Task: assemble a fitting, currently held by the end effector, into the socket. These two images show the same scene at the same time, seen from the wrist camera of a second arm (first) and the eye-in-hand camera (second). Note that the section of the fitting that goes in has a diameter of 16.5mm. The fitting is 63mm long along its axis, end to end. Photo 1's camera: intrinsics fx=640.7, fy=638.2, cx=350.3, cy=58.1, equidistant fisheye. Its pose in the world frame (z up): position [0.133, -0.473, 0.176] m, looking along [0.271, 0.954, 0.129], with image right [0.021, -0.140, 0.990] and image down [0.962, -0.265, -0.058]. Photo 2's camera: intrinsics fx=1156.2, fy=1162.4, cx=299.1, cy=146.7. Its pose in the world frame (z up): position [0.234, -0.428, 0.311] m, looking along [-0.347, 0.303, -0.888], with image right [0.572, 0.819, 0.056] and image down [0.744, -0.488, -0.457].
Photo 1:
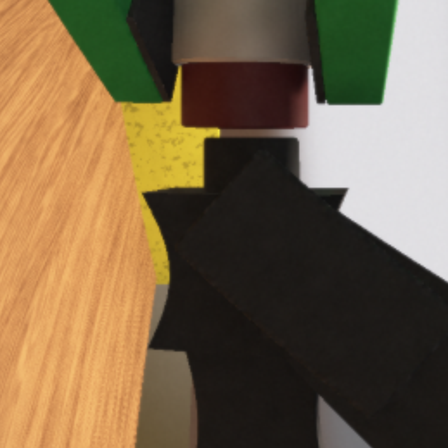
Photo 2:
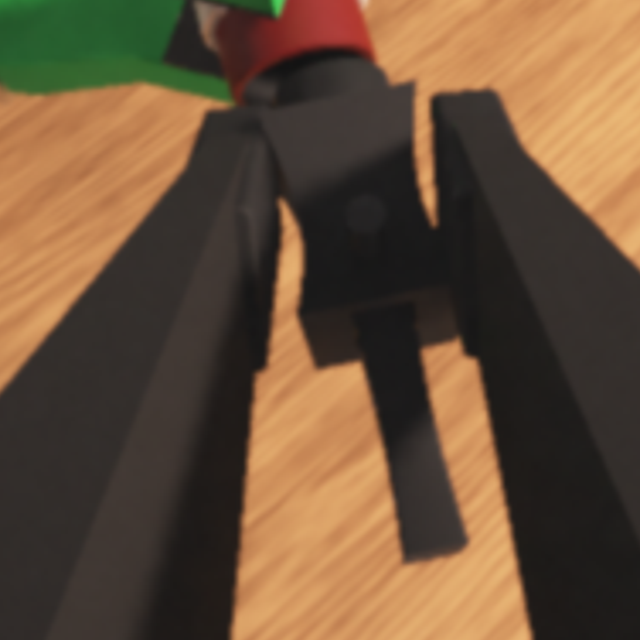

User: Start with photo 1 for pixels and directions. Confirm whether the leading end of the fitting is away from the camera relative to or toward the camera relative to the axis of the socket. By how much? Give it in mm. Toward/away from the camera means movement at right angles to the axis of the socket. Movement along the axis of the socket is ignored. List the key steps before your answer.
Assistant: Photo 1: tip at (251, 137), socket at (244, 127)
Photo 2: tip at (329, 85), socket at (305, 81)
Let g be the gap along the axis, d the offset away from photo 1's camera, and s the offset to the right in photo 1
s ≈ 1.1 mm
In photo 1 it looks 1.8 mm out along the axis: 1.0 g - 0.03 d = 1.8
In photo 2 it looks 3.1 mm across the axis (right is positive): 0.97 d + 0.24 s = 3.1
Solving: g = 1.9 mm, d = 2.9 mm
Answer: Away, 2.9 mm
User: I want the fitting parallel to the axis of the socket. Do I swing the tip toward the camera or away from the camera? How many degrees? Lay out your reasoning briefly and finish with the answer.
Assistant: Tip at (251, 137)
50 mm back along its center line: (258, 415)
If it were straight, that would be at (256, 407)
The difference has a component of 8.6 px toward the camera
At about 2.42 px/mm, that's 8.6 / 2.42 = 3.6 mm
Its tail end leans asin(3.6 / 50) = 4° that way, so its tip points away from the camera
Answer: Toward, 4°
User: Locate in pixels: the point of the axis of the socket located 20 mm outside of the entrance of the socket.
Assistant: (245, 245)
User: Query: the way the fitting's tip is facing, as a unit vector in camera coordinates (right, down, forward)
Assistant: [-0.01, -0.99, 0.15]
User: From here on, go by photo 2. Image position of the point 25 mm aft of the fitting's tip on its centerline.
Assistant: (367, 255)
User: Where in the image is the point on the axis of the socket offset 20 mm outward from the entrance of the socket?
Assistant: (343, 212)
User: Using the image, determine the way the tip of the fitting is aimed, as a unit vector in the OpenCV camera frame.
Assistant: [-0.19, -0.90, 0.38]
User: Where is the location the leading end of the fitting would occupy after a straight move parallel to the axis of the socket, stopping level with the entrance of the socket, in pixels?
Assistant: (326, 73)
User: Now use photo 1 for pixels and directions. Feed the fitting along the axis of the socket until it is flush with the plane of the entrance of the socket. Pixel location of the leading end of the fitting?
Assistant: (251, 126)
